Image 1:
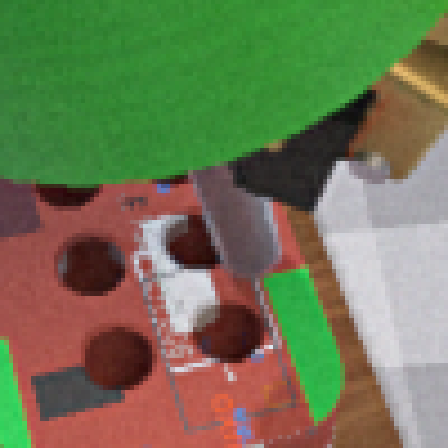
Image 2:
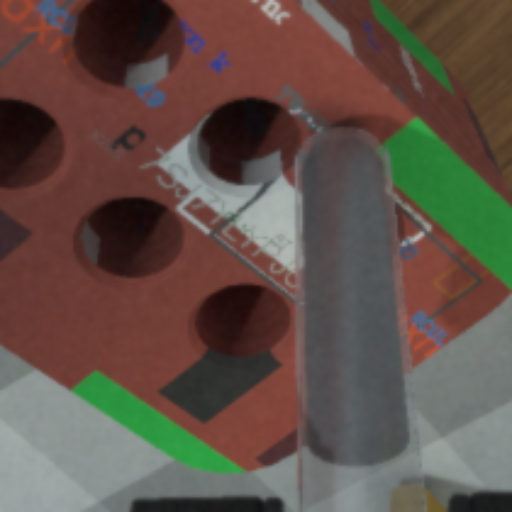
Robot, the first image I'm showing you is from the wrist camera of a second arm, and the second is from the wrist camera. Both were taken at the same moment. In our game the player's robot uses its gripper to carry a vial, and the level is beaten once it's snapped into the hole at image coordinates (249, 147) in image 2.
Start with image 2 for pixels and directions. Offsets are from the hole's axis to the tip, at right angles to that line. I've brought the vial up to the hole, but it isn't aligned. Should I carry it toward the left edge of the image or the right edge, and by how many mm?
The left edge, 10 mm
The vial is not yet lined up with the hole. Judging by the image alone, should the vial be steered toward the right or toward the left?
Toward the left
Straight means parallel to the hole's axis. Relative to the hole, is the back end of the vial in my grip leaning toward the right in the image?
No
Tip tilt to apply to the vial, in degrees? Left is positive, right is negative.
+6°
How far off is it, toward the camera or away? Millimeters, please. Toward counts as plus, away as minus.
-1 mm
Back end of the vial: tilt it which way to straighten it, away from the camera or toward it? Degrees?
Toward the camera, 12°
